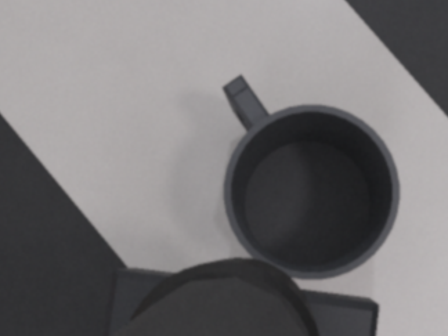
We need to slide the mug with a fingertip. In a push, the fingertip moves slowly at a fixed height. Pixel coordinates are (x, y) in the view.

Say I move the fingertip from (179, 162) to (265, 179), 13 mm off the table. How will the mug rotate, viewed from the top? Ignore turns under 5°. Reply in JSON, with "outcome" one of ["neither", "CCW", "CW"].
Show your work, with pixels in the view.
In the view, it goes mostly right.
The center of mass is at (302, 190).
The push's line passes through the center of mass.
Pushing right, through the center of mass, slides it with almost no turn.
Answer: {"outcome": "neither"}
